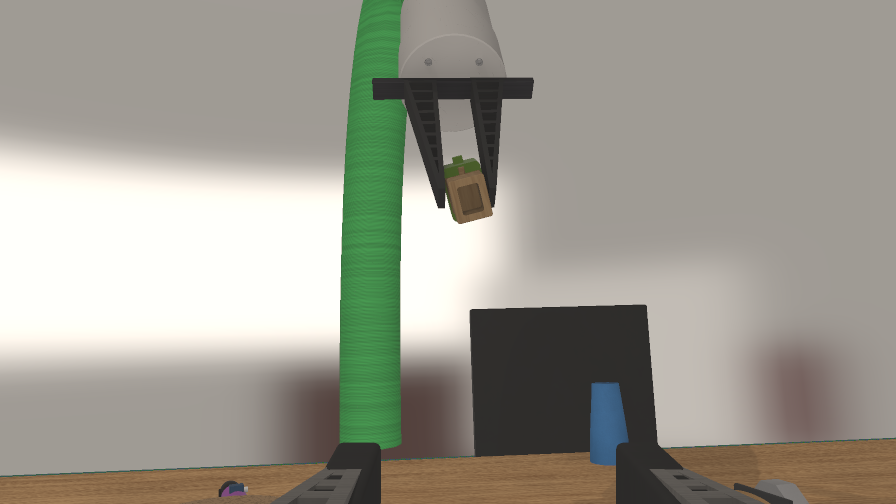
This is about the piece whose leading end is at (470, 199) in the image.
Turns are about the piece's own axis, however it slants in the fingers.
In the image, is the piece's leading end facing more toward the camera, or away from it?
toward
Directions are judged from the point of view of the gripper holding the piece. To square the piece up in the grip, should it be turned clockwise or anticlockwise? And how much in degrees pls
14 degrees anticlockwise
